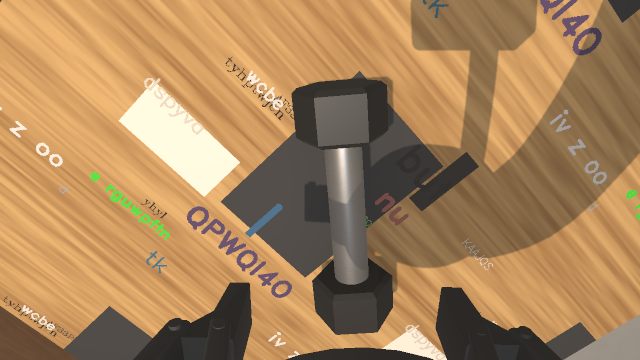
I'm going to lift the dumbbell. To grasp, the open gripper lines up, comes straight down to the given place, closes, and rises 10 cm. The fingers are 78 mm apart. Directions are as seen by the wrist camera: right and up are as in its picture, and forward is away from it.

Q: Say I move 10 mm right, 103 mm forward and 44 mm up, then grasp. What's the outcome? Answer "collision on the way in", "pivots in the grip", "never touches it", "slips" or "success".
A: success

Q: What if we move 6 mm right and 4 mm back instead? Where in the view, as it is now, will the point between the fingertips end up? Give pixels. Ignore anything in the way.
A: (360, 310)

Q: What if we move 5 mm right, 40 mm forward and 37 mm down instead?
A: (349, 353)
